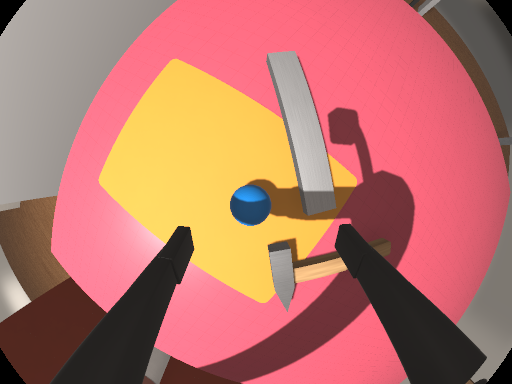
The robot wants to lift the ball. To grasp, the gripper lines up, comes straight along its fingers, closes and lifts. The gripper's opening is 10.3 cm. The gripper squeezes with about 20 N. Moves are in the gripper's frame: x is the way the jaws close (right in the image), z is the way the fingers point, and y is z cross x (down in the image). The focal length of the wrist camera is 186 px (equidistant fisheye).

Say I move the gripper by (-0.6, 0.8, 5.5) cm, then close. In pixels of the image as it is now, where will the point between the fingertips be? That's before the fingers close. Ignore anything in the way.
(255, 214)

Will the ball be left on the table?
Yes.

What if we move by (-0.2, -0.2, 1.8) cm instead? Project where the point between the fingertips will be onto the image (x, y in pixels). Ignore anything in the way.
(262, 224)

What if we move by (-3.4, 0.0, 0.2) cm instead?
(217, 237)
